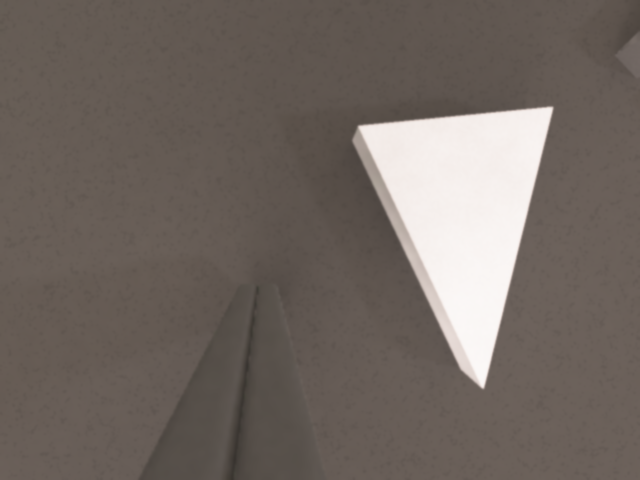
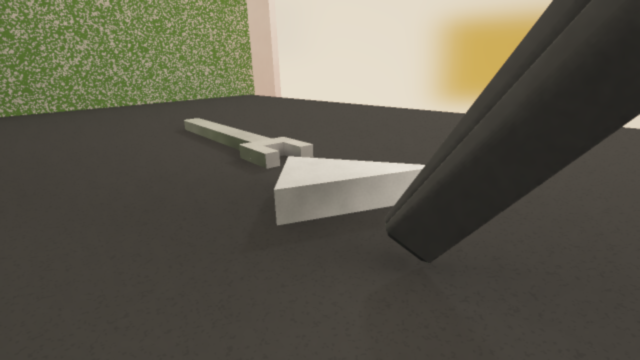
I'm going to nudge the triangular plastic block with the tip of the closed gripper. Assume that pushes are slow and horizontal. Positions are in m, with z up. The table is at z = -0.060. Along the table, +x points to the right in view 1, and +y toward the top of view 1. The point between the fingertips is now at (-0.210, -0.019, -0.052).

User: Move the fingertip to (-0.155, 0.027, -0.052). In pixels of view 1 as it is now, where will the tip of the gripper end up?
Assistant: (453, 140)

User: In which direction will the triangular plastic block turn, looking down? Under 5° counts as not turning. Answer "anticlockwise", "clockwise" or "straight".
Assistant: clockwise

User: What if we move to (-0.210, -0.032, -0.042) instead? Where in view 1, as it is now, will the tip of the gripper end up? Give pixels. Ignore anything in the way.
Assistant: (255, 357)

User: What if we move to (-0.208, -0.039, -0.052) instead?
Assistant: (269, 370)
